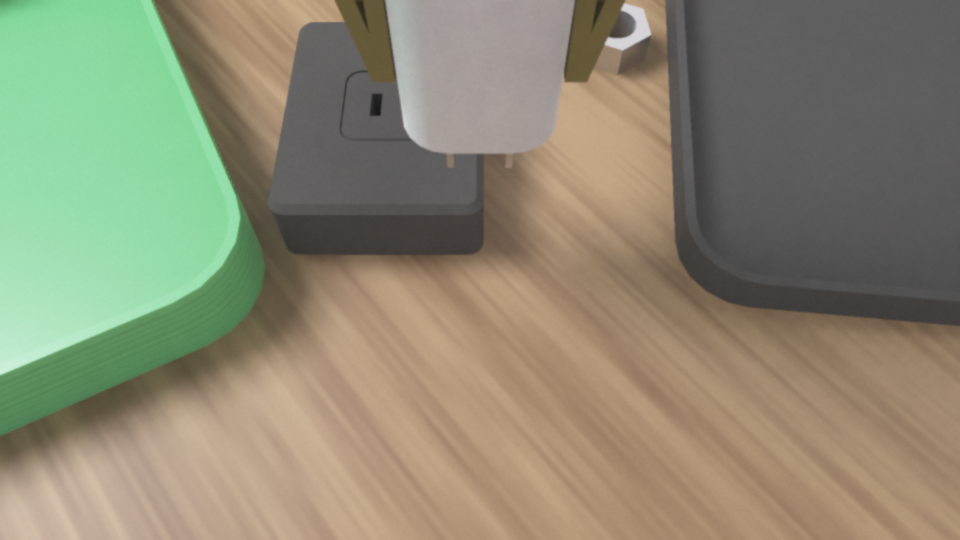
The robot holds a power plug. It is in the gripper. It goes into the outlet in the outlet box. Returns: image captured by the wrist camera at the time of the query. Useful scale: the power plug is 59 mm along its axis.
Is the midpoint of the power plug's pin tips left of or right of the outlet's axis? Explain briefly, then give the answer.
Lower end at (479, 156), outlet at (401, 104)
Gap along the axis ≈ 12.0 mm
Pushed straight in, it lands at (479, 189)
Its miss has a component of 72.0 px right
Scale that way ≈ 4.07 px/mm
Offset = 72.0 / 4.07 = 17.7 mm
Final answer: right
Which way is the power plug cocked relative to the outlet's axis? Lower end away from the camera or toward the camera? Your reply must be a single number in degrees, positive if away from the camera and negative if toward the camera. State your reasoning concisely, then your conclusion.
Lower end at (479, 156)
30 mm back along its center line: (479, 62)
If it were straight, that would be at (479, 54)
The difference has a component of 7.6 px toward the camera
At about 3.87 px/mm, that's 7.6 / 3.87 = 2.0 mm
Its top leans asin(2.0 / 30) = 4° that way, so its lower end points away from the camera
Final answer: +4
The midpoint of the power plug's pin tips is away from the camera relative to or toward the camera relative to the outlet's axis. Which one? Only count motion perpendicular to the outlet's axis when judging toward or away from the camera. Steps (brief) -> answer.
Lower end at (479, 156), outlet at (401, 104)
Gap along the axis ≈ 12.0 mm
Pushed straight in, it lands at (479, 189)
Its miss has a component of 89.7 px toward the camera
Scale that way ≈ 3.15 px/mm
Offset = 89.7 / 3.15 = 28.5 mm
Final answer: toward
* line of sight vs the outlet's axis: 43°
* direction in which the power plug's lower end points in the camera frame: [0.00, 0.44, 0.90]
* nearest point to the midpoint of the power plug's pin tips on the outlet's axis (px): (396, 69)
